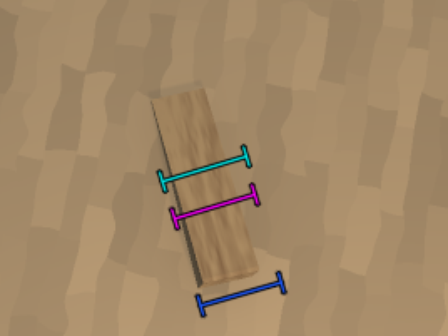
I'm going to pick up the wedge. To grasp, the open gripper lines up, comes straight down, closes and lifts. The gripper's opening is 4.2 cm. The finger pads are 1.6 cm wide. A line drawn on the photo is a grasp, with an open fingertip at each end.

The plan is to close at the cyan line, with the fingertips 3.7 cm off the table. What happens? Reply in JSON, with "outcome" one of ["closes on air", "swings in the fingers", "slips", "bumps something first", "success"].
{"outcome": "closes on air"}
